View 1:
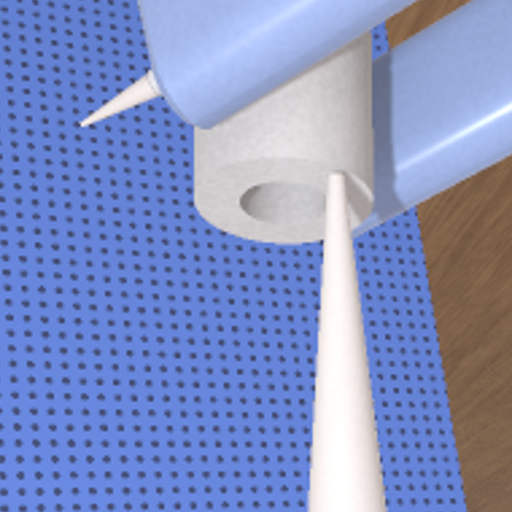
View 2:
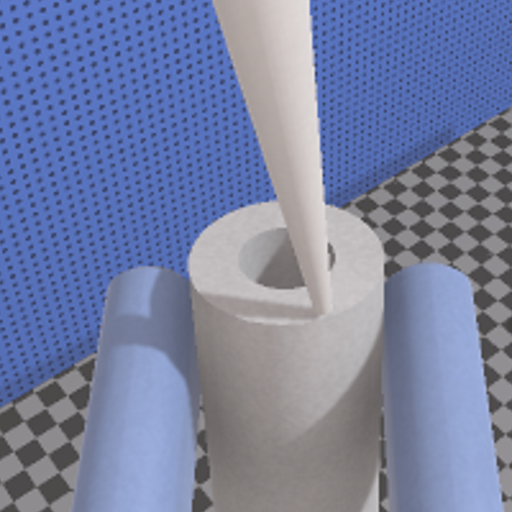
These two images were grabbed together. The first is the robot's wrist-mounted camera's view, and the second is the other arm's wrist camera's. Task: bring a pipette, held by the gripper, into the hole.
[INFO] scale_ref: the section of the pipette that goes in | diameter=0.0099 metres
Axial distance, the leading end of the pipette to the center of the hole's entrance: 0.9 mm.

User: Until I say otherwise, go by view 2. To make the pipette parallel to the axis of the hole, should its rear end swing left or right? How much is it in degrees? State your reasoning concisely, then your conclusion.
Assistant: Tip at (323, 308)
30 mm back along its center line: (273, 56)
If it were straight, that would be at (319, 60)
The difference has a component of 46.0 px left
At about 10.82 px/mm, that's 46.0 / 10.82 = 4.3 mm
Its rear end leans asin(4.3 / 30) = 8° that way, so its tip points right
Answer: 8° right
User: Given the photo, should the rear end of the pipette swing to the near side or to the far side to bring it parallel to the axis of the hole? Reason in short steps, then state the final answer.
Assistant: If it were straight, the pipette would be seen about 48° from end-on
It's seen about 52° from end-on
Its rear end leans 52 - 48 = 4° to the far side, so its tip points to the near side
Answer: near side
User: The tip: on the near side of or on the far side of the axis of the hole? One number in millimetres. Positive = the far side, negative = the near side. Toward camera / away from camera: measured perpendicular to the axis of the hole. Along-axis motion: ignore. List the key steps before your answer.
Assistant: View 2: tip at (323, 308), hole at (286, 257)
View 1: tip at (336, 176), hole at (284, 203)
Let g be the gap along the axis, d the offset away from view 2's camera, and s the offset to the right in view 2
s ≈ 3.9 mm
In view 2 it looks -5.7 mm out along the axis: 0.78 g + 0.63 d - 0.01 s = -5.7
In view 1 it looks 6.2 mm across the axis (right is positive): -0.83 d - 0.56 s = 6.2
Solving: g = 0.9 mm, d = -10.1 mm
Answer: -10.1
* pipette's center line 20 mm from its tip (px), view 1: (341, 343)
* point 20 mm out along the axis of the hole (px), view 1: (284, 354)
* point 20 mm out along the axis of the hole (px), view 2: (280, 108)
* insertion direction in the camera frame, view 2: [0.03, 0.85, 0.52]
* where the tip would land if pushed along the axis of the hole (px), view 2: (323, 315)
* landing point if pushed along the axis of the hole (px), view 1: (336, 169)
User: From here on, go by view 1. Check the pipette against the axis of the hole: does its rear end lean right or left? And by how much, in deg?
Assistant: 2° right
